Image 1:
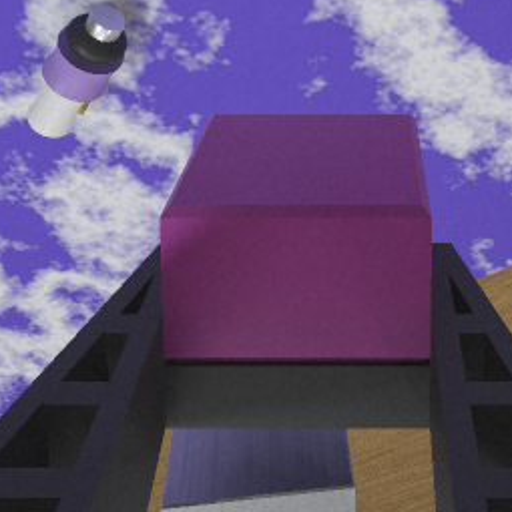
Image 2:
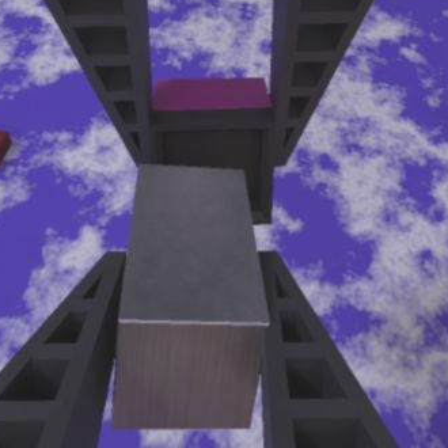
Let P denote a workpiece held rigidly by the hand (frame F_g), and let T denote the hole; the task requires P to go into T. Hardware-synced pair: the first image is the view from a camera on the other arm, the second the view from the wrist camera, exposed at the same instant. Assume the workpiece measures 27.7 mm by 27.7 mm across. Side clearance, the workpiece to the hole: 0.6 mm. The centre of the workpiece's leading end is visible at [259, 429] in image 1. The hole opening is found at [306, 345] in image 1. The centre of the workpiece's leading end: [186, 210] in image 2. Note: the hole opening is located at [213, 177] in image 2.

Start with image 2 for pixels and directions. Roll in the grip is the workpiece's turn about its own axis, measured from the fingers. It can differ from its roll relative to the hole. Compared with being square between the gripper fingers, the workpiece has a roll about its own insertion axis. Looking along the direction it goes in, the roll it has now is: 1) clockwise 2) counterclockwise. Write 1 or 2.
1
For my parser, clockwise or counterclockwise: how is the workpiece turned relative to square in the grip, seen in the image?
clockwise
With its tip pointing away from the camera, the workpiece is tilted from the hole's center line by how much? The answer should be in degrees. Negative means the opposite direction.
1
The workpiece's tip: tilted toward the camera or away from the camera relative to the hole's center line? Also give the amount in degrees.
away, 1°
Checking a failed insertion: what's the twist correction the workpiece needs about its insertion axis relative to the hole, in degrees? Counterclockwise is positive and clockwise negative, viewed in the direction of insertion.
7°
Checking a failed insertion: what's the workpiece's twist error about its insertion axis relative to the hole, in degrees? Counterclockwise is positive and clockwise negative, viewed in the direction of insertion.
-7°
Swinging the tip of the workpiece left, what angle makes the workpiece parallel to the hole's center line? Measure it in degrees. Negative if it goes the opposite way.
-1
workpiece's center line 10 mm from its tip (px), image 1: [261, 488]
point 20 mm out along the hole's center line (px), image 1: [307, 461]
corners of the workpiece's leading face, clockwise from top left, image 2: [138, 163], [243, 169], [230, 253], [131, 249]
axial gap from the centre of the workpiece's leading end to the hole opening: 14.4 mm
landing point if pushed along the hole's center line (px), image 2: [187, 178]
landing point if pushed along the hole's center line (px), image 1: [258, 346]
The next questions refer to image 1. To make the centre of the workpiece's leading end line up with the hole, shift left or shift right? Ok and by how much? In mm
right, 7.6 mm
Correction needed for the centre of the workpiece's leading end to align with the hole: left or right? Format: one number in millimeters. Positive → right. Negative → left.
7.6
